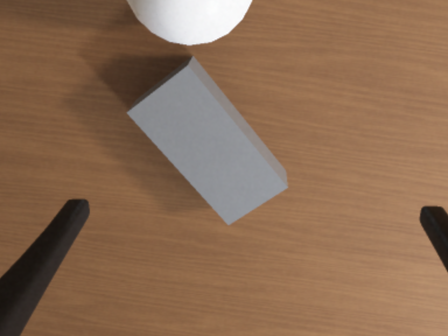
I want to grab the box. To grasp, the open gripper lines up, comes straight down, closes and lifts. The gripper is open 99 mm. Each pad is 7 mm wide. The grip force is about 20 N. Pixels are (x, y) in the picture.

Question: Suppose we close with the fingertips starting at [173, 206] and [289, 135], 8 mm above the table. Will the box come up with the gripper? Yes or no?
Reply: Yes
